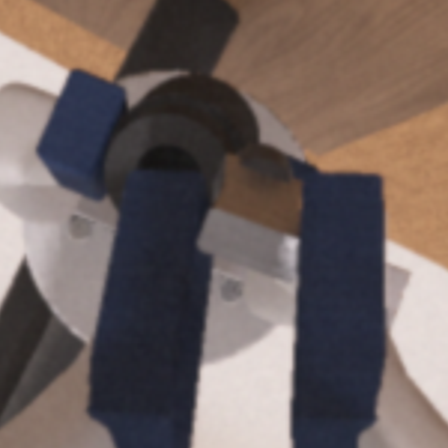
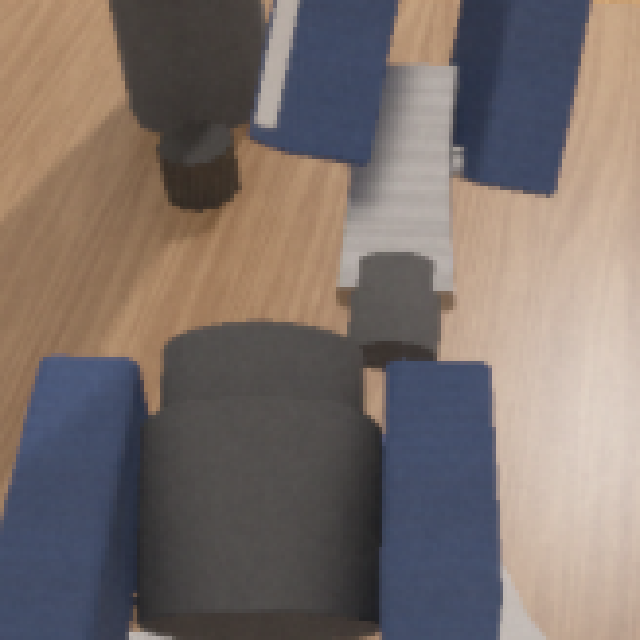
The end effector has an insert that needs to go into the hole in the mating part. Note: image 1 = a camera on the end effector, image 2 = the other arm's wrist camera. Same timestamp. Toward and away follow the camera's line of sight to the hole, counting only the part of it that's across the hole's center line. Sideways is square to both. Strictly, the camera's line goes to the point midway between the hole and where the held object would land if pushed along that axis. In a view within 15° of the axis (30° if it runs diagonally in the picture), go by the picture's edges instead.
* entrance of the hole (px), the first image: [167, 177]
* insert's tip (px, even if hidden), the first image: [260, 173]
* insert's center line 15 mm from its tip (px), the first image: [256, 206]
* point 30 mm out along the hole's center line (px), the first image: [118, 248]
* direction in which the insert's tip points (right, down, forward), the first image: [-0.05, -0.16, 0.99]
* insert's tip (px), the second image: [392, 357]
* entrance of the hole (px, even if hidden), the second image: [262, 355]
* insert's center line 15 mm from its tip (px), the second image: [398, 209]
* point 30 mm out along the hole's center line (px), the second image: [268, 59]
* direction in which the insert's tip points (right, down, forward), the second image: [-0.04, 0.89, -0.45]
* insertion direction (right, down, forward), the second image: [0.02, 0.90, -0.43]
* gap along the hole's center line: 1.7 mm
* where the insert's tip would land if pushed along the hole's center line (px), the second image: [393, 374]
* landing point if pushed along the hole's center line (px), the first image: [261, 170]
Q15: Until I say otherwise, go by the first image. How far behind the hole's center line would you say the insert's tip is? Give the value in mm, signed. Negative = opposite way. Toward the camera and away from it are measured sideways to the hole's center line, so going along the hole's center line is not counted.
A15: -7.1
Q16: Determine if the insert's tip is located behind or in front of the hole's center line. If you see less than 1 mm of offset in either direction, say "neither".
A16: in front
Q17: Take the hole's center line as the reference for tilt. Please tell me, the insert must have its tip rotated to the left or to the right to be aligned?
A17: To the right.
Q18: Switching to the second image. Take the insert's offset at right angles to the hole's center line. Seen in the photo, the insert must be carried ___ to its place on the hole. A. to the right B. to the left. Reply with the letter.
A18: B
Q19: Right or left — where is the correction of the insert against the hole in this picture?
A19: Left
